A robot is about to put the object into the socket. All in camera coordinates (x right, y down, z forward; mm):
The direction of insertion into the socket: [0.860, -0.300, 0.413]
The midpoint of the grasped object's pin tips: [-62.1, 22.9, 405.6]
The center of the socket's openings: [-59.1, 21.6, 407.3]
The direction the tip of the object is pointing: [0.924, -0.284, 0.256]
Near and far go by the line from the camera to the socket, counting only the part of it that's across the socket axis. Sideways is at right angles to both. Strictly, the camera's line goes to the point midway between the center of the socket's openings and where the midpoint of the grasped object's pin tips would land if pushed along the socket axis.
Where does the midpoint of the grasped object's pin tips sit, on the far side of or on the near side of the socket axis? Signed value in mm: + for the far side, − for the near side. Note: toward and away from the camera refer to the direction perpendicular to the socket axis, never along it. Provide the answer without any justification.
-0.3

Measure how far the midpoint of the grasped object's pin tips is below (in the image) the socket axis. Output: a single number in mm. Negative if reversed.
+0.2

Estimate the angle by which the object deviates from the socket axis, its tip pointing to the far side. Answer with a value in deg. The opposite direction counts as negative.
-9.5

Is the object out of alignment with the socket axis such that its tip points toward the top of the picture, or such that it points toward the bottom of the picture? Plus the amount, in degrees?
down, 2.1°
